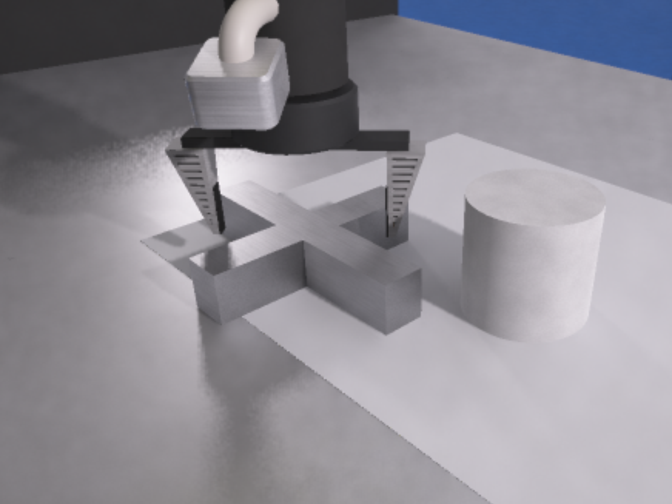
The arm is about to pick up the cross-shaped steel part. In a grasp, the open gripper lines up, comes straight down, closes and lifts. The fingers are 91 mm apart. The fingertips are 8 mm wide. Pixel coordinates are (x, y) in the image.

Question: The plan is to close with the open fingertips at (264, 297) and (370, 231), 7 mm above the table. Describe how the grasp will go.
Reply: A finger hits the cross-shaped steel part on the way in.
